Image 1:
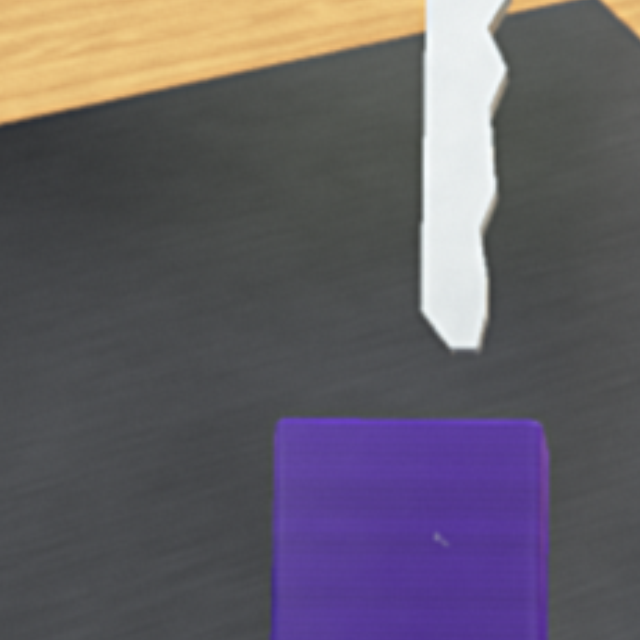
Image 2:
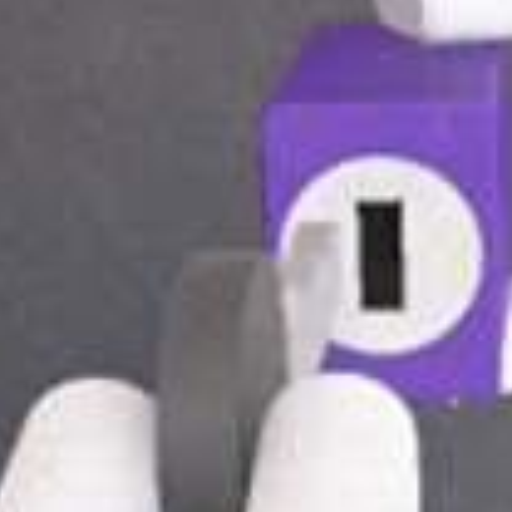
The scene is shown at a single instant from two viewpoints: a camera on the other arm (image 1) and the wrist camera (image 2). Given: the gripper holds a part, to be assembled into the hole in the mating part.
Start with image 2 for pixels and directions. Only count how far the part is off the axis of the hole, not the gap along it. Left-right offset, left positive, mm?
2.9 mm
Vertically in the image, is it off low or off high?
High
